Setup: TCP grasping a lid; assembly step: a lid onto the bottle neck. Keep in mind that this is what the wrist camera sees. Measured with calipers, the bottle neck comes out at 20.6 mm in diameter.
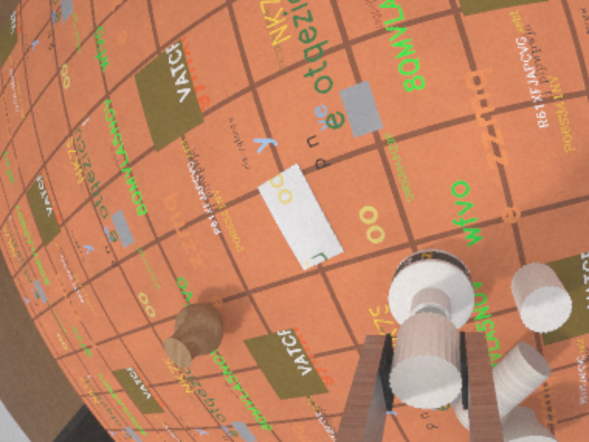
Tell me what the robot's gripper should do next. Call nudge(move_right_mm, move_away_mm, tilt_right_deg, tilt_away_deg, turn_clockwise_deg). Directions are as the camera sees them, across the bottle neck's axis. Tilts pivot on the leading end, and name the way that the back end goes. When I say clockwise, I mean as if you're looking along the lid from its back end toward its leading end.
nudge(0.4, 0.8, 0, 0, 0)

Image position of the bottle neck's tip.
(430, 321)

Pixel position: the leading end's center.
(428, 338)

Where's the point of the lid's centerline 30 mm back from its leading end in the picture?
(425, 383)

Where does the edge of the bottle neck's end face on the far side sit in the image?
(429, 338)

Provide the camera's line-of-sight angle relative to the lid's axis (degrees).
35°

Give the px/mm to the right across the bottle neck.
2.1

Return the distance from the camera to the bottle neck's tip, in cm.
17.6 cm

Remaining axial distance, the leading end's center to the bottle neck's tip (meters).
0.0156 m

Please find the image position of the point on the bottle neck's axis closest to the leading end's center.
(429, 340)

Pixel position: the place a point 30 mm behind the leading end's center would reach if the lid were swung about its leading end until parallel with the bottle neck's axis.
(425, 383)

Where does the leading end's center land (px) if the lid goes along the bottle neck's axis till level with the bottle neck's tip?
(429, 320)
